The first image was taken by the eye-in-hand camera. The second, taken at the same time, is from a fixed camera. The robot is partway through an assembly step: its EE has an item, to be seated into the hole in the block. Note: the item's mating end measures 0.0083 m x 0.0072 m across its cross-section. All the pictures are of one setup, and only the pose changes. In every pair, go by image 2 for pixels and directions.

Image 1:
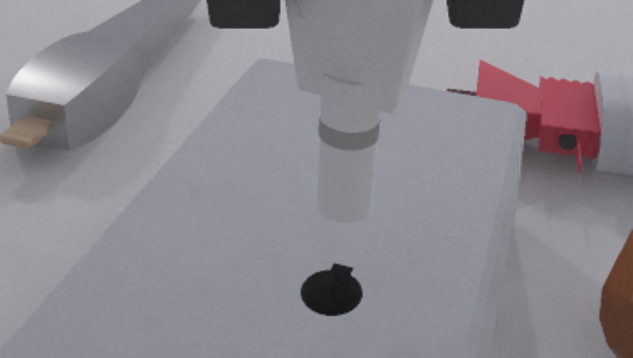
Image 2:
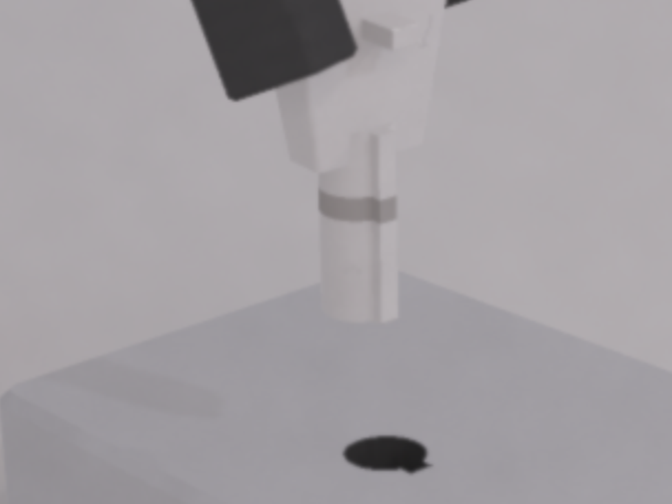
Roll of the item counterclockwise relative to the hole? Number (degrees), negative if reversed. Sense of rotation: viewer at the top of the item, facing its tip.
-5
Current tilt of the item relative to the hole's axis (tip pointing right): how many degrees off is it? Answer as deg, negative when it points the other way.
0
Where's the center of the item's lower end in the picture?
(359, 307)

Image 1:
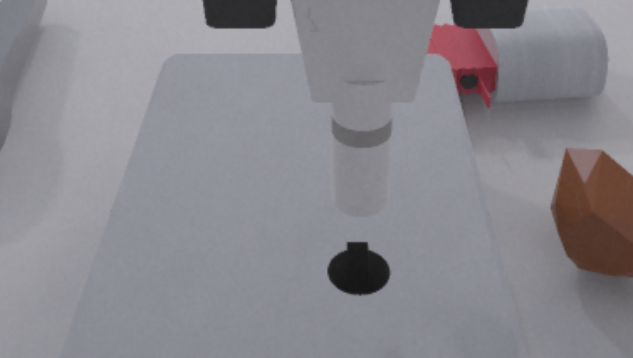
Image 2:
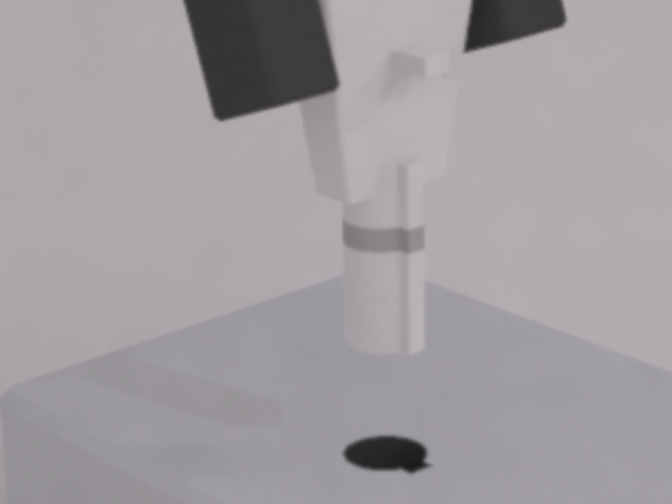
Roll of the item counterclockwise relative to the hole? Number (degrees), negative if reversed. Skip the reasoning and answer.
0
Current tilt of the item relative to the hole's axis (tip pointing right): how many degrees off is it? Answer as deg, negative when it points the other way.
0
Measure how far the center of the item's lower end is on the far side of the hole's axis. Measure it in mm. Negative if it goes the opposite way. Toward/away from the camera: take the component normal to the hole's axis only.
0.0
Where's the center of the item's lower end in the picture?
(383, 340)

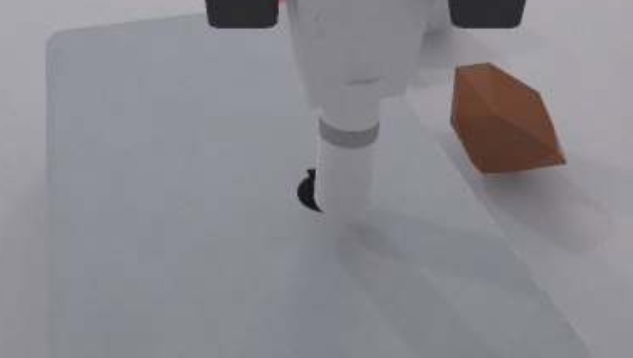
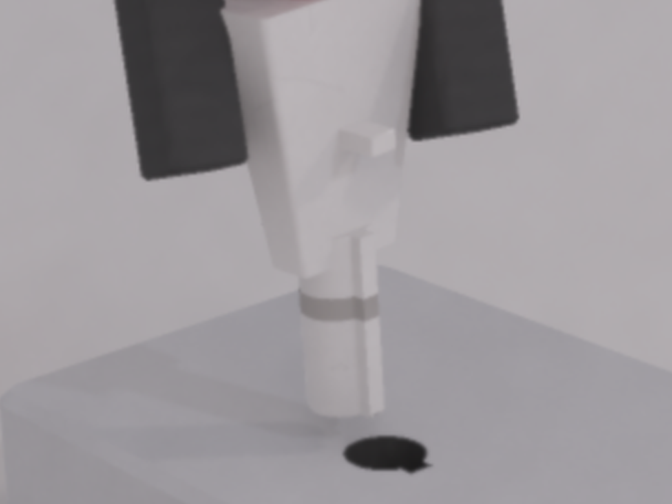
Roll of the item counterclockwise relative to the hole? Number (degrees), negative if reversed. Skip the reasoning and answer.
2
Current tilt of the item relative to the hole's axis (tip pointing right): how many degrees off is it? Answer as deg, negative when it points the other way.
2
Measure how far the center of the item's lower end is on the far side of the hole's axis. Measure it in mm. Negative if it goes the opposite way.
4.6
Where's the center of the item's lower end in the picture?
(343, 402)

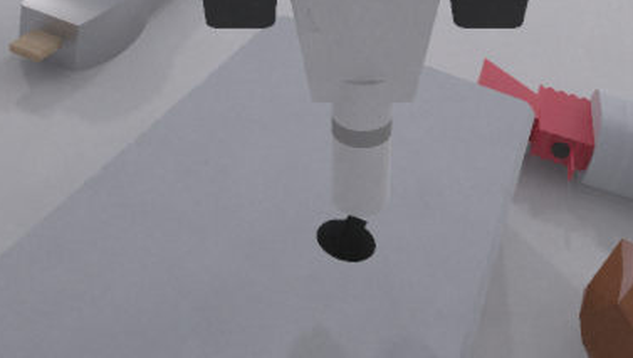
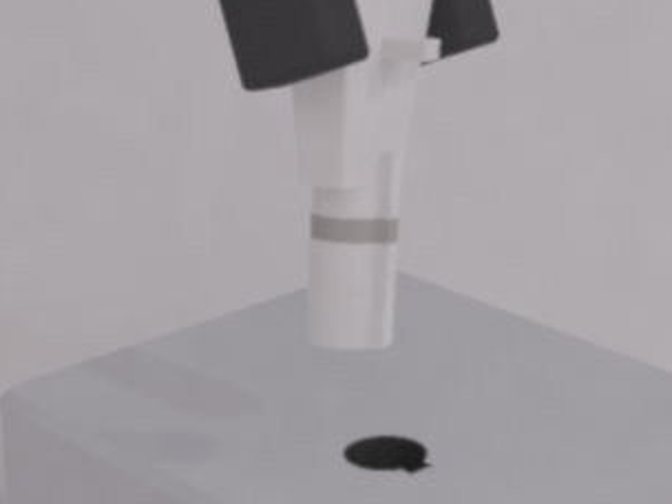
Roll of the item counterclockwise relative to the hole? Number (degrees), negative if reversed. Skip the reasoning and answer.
21
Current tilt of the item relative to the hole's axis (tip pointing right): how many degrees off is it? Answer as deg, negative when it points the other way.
-4
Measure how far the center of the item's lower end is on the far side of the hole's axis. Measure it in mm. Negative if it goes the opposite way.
2.7
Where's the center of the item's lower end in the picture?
(342, 342)
